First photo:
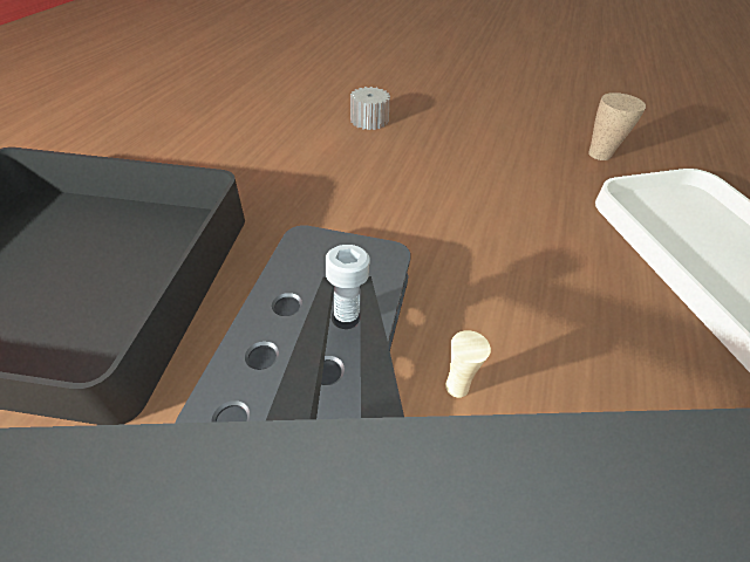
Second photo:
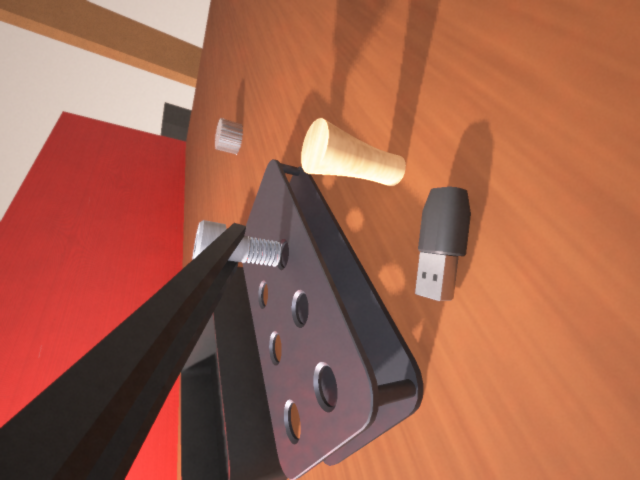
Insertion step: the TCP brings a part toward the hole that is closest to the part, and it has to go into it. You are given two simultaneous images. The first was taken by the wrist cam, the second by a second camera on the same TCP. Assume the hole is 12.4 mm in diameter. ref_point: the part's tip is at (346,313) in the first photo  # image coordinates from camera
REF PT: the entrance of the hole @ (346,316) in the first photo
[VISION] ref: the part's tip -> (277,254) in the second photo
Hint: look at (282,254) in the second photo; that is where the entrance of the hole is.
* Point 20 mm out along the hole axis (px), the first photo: (345,289)
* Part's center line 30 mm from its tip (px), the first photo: (347,265)
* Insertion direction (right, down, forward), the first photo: [-0.03, 0.68, 0.73]
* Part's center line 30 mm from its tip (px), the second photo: (208,243)
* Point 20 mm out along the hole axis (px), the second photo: (239,251)
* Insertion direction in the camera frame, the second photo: [0.86, 0.10, 0.51]
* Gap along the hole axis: 2.6 mm
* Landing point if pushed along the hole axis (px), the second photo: (282,254)
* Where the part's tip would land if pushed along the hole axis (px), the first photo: (346,317)
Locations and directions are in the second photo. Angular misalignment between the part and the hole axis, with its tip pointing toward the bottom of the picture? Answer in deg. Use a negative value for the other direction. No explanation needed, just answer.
4
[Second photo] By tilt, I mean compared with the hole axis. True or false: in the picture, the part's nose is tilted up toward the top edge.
False
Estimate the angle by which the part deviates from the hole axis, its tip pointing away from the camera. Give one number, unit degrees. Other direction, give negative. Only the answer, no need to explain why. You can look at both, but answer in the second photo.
-4
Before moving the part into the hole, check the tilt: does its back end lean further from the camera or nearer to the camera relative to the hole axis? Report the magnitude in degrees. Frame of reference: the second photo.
Further, 4°
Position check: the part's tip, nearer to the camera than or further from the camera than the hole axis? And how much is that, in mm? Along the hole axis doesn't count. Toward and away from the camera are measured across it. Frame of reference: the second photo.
0.0 mm
